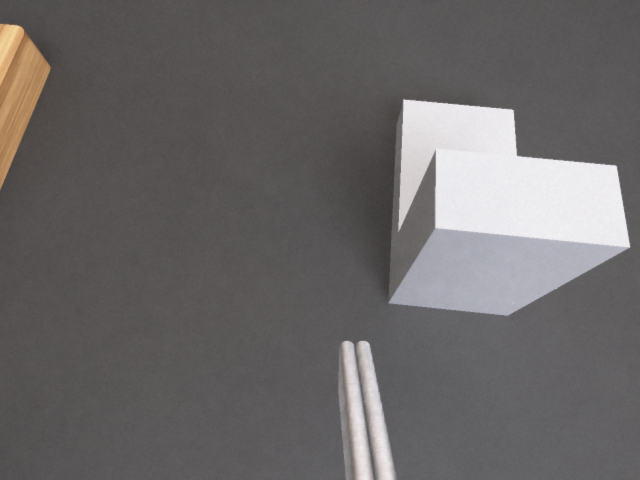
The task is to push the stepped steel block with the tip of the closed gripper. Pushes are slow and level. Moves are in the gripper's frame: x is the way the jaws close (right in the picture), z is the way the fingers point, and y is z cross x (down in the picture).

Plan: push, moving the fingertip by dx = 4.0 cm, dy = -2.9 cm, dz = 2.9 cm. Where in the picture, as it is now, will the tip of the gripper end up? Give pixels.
(491, 212)

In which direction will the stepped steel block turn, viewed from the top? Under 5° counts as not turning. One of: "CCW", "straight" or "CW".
straight

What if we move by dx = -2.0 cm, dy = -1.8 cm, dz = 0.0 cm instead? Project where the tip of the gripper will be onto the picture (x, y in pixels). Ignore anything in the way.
(265, 302)

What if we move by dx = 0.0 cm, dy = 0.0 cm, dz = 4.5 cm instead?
(341, 277)

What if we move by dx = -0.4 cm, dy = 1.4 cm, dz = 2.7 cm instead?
(332, 347)

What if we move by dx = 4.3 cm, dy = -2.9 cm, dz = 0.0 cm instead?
(555, 257)

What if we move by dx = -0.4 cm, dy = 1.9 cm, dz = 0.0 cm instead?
(337, 425)

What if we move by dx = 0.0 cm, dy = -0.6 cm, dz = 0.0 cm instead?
(354, 344)

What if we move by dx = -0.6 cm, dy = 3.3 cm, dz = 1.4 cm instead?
(325, 428)
